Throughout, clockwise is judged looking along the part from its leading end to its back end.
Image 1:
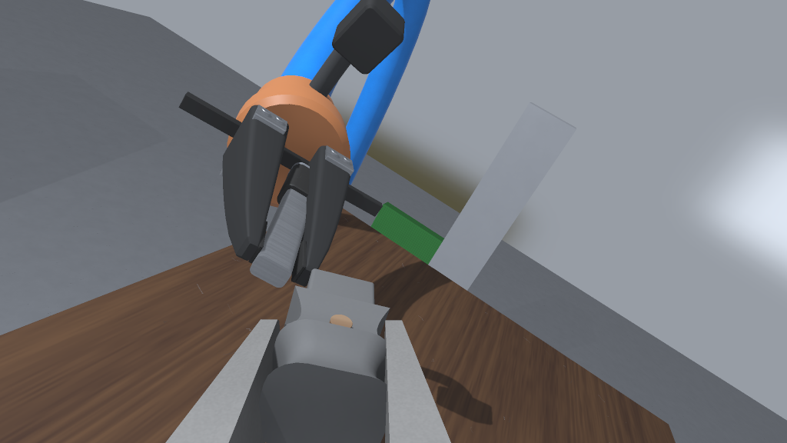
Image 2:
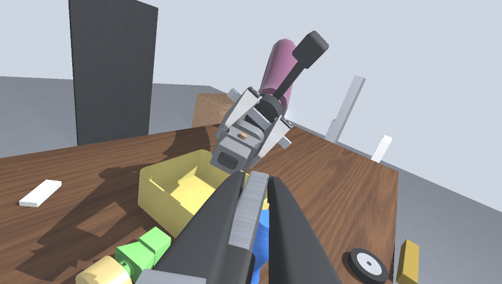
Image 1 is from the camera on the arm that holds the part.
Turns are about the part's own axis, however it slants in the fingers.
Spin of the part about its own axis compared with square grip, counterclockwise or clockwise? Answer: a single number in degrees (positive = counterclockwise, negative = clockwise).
16
